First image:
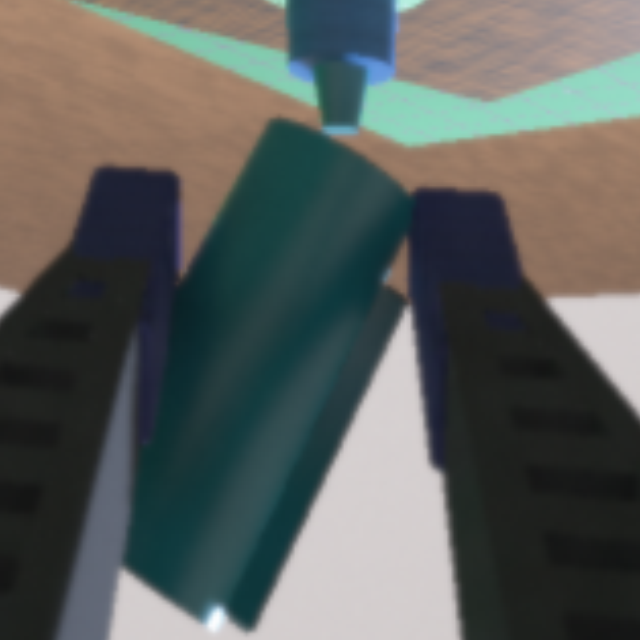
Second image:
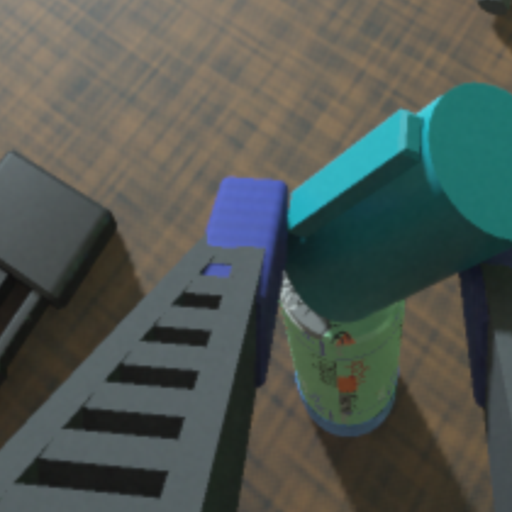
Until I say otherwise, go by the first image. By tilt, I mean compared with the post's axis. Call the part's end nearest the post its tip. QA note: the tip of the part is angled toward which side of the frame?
Right

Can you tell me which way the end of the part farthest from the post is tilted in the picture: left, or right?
Left

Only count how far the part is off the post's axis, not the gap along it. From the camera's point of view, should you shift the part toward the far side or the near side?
The far side

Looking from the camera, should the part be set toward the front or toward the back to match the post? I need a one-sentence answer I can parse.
It should be set toward the back.

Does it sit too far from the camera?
No.
